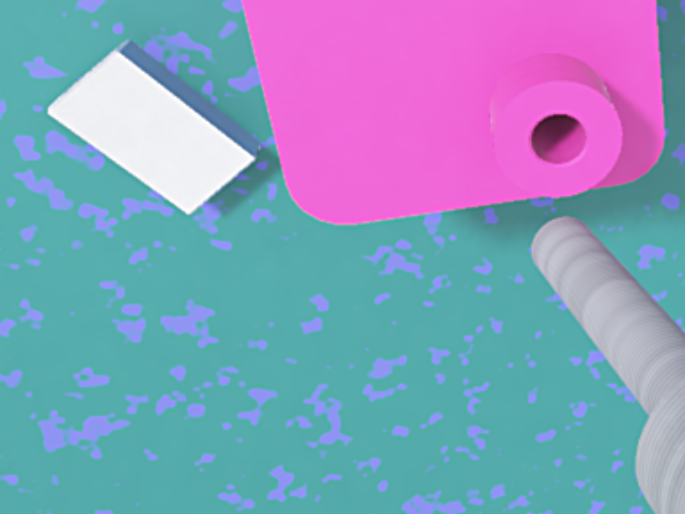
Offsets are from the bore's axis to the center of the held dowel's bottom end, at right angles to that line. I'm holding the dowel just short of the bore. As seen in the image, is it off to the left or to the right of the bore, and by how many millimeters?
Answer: To the left, 3 mm

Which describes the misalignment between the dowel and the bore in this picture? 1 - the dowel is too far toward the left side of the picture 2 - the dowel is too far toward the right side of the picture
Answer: 1

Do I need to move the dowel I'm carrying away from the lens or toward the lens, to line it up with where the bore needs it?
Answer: I need to move it toward the lens.

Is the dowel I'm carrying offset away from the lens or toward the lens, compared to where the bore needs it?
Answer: It's offset away from the lens.

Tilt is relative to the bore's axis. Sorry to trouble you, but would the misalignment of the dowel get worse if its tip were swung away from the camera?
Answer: Yes

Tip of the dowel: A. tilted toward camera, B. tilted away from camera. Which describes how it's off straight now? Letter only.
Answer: B

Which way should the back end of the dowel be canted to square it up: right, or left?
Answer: It should be canted left.

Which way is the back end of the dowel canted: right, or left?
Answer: It's canted right.
